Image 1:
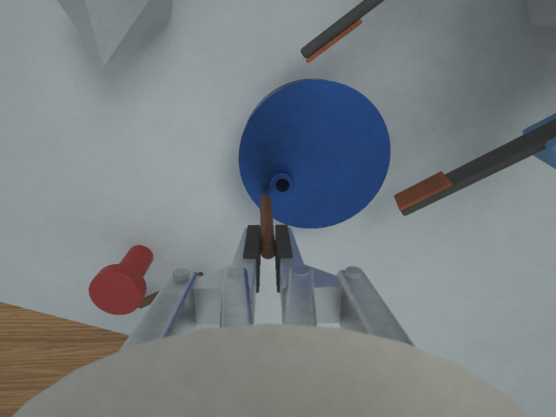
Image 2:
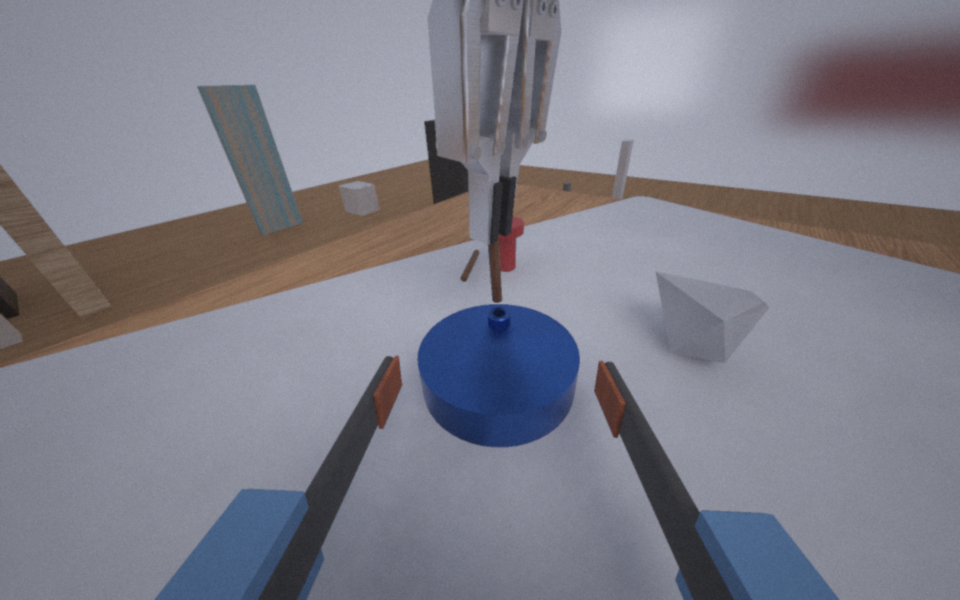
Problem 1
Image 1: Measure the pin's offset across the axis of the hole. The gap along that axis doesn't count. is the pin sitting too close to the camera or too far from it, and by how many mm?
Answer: too far from the camera, 7 mm
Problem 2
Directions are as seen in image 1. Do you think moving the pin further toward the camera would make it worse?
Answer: No
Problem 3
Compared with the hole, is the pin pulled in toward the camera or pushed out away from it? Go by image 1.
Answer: Pushed out
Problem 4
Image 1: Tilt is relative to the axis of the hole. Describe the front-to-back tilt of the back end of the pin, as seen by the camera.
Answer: Leaning away from the camera
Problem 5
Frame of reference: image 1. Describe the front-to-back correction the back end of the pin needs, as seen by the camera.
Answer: Leaning toward the camera
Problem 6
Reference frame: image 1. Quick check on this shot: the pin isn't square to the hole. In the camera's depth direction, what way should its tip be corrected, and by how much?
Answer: Away from the camera, 2°
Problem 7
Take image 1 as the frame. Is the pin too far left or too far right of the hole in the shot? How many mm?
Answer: Left, 9 mm
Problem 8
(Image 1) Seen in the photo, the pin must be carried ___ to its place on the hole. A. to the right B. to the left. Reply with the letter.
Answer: A
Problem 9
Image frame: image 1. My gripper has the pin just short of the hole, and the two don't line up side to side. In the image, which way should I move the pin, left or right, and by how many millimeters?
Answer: Right, 9 mm
